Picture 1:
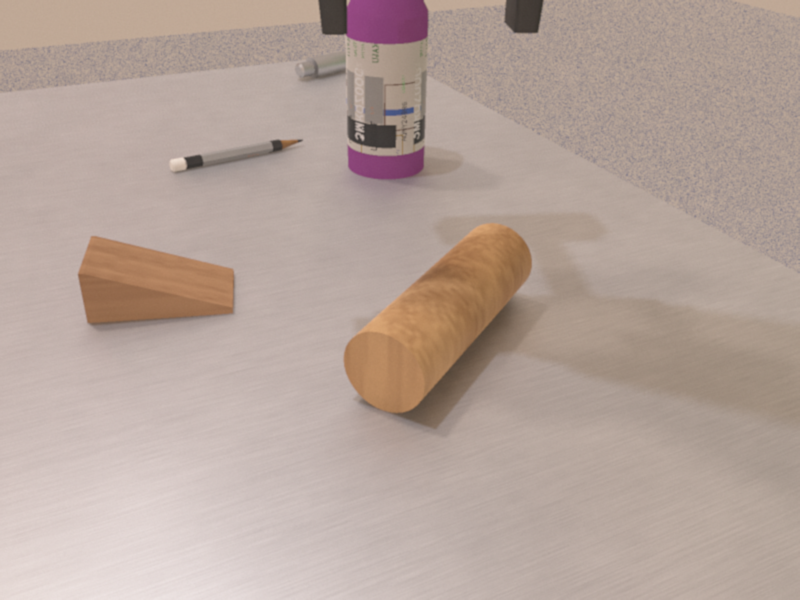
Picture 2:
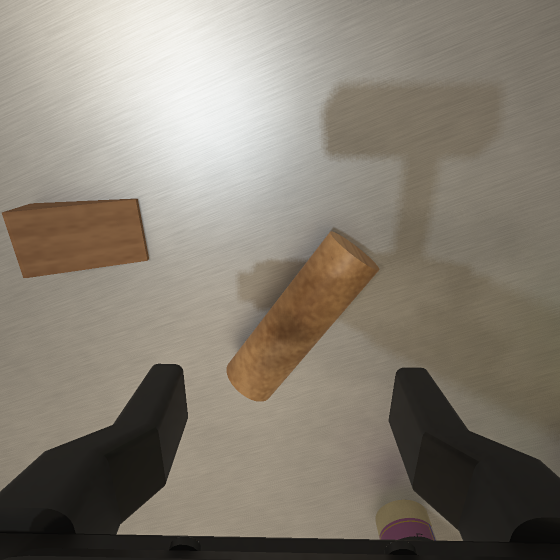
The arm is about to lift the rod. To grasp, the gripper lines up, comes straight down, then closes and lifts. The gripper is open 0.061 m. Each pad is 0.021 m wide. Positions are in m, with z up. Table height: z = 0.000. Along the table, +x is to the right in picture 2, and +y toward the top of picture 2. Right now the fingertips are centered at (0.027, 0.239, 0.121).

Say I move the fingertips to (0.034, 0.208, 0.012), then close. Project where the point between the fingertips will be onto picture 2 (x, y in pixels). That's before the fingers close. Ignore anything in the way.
(298, 316)

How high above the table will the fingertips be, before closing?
0.012 m

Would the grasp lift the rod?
Yes
